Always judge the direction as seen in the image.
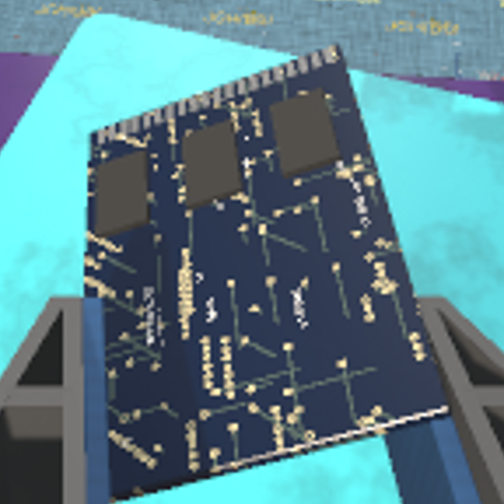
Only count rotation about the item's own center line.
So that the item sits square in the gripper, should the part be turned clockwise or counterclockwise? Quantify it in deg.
Clockwise, 27 degrees

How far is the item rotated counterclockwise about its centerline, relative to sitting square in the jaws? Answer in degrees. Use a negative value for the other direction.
27
